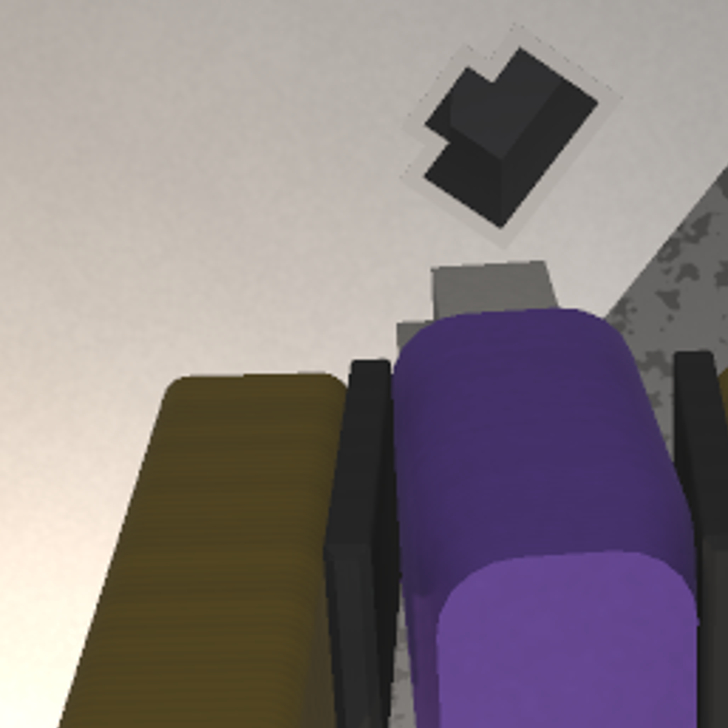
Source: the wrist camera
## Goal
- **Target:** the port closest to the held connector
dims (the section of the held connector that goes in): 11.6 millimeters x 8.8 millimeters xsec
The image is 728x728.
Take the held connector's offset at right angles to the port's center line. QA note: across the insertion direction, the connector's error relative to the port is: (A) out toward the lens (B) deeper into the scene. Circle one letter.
B

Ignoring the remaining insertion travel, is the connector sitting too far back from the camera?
Yes.

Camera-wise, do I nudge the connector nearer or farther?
nearer

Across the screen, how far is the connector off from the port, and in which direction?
1.2 mm to the left

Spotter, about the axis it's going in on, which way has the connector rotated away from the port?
Counterclockwise

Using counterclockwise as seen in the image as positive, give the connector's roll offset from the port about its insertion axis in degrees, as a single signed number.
37.4

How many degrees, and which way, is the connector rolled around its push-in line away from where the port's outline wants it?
37.4° counterclockwise.

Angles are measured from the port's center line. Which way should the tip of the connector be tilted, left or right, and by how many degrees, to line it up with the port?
Right, 5.2 degrees

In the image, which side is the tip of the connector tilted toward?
Left

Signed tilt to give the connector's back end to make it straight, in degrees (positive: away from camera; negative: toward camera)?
+1.7°

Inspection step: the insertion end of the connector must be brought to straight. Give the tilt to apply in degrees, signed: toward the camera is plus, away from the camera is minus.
1.7°
